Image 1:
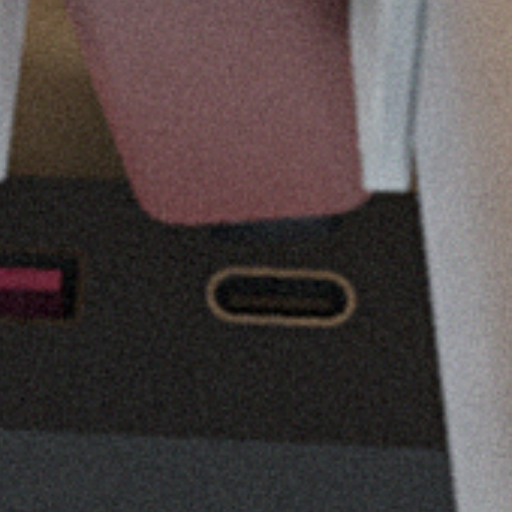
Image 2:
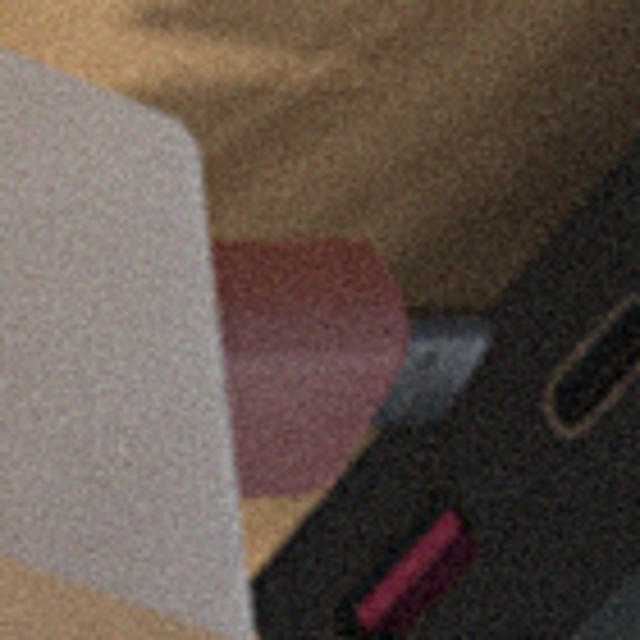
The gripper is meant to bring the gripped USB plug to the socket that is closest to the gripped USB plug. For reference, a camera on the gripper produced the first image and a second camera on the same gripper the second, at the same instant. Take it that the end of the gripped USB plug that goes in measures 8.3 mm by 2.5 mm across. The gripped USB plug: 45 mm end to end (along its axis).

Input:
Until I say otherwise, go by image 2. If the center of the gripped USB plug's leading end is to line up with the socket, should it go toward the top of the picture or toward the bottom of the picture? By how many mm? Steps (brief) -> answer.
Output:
Leading end at [458, 364], socket at [603, 366]
Gap along the axis ≈ 10.0 mm
Pushed straight in, it lands at [598, 380]
Its miss has a component of 14.7 px toward the bottom of the picture
Scale that way ≈ 18.74 px/mm
Offset = 14.7 / 18.74 = 0.8 mm
Answer: Up, 0.8 mm
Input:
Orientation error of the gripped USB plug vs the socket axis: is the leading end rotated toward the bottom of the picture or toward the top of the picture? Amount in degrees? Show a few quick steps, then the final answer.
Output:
Leading end at [458, 364]
10 mm back along its center line: [291, 370]
If it were straight, that would be at [309, 347]
The difference has a component of 24.6 px toward the bottom of the picture
At about 19.91 px/mm, that's 24.6 / 19.91 = 1.2 mm
Its tail end leans asin(1.2 / 10) = 7° that way, so its leading end points toward the top of the picture
Answer: Up, 7 degrees
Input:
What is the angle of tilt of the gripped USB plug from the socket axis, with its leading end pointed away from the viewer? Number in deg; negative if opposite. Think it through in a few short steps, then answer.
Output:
Leading end at [458, 364]
10 mm back along its center line: [291, 370]
If it were straight, that would be at [309, 347]
The difference has a component of 18.6 px away from the viewer
At about 12.72 px/mm, that's 18.6 / 12.72 = 1.5 mm
Its tail end leans asin(1.5 / 10) = 9° that way, so its leading end points toward the viewer
Answer: -9
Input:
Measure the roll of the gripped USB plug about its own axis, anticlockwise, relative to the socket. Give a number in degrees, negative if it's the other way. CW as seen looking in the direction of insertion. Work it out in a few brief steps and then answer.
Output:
Across its leading end, its midline runs from [448, 346] to [468, 383]
Matched to the socket, that would run from [449, 346] to [467, 383]
So it's rolled about 1° anticlockwise
Answer: 1
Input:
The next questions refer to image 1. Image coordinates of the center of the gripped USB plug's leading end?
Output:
[276, 225]
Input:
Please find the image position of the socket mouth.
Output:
[280, 296]
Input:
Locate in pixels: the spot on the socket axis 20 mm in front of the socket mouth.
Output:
[298, 134]
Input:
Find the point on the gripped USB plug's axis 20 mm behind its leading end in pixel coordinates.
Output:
[223, 38]
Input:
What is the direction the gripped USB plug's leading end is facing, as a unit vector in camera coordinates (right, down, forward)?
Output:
[0.18, 0.60, 0.78]
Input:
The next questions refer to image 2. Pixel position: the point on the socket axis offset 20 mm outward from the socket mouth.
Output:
[314, 332]
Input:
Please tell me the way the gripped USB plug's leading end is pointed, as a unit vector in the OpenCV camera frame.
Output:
[0.92, 0.01, 0.40]
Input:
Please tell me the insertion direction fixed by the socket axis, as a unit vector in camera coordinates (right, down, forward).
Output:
[0.84, 0.14, 0.53]
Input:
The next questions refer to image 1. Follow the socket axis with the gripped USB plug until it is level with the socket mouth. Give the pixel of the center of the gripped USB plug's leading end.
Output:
[269, 301]
